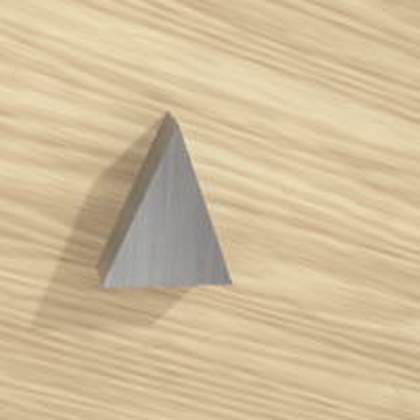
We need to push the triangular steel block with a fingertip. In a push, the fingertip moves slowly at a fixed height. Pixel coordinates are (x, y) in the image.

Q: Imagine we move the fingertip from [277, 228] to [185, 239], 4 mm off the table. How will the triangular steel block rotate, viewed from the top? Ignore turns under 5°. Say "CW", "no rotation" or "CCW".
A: CW
